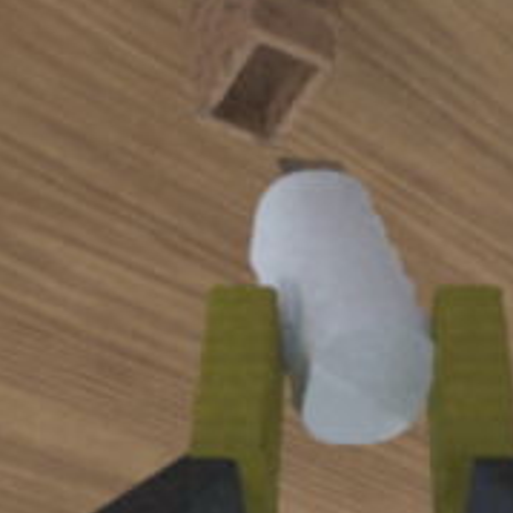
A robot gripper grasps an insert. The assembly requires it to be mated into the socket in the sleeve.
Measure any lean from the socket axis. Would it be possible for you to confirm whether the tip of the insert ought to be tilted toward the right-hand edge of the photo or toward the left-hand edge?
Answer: It ought to be tilted toward the right-hand edge.

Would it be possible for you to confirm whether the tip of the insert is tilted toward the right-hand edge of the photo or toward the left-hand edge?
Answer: It is tilted toward the left-hand edge.

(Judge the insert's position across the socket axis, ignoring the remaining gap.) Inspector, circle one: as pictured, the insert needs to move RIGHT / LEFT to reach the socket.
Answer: Left

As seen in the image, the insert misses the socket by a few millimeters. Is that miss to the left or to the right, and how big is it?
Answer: To the right, 4.8 mm

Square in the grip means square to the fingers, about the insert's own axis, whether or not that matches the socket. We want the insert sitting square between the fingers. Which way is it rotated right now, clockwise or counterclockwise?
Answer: Right now it's rotated clockwise, by 11°.

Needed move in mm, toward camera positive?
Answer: 6.5 mm

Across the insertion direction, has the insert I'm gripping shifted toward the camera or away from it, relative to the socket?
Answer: It has shifted away from the camera.

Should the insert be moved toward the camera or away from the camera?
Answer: toward the camera

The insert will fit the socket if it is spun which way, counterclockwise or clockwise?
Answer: clockwise

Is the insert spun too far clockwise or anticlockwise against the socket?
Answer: anticlockwise

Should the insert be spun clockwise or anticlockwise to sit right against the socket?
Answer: clockwise

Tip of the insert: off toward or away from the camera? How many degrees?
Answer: Away, 14°

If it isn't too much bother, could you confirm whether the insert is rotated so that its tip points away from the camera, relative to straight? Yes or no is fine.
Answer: Yes

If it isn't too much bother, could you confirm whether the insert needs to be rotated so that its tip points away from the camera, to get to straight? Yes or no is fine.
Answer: No
